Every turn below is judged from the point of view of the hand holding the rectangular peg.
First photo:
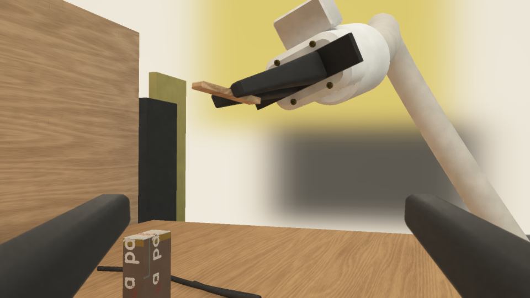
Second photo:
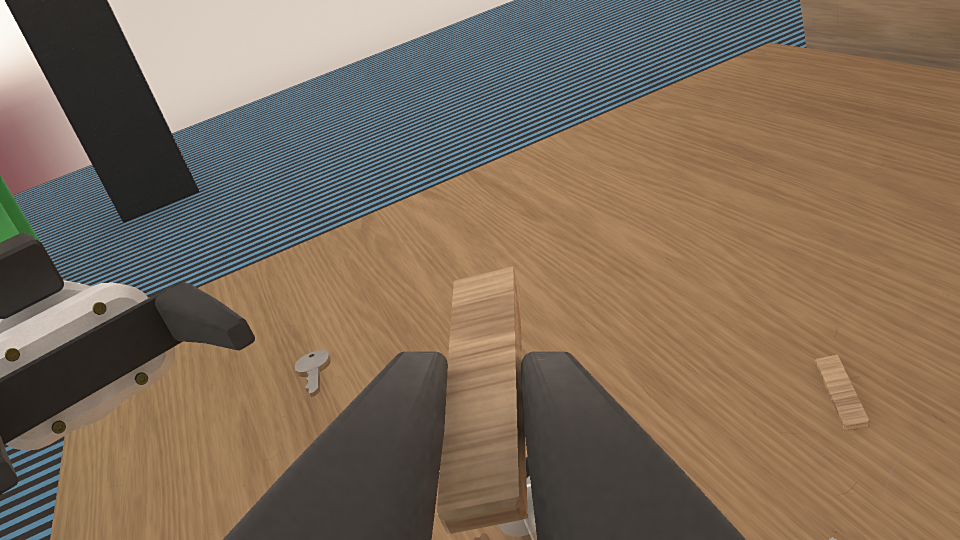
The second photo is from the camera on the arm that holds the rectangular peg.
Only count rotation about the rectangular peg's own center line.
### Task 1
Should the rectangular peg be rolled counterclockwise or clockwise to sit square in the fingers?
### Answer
clockwise
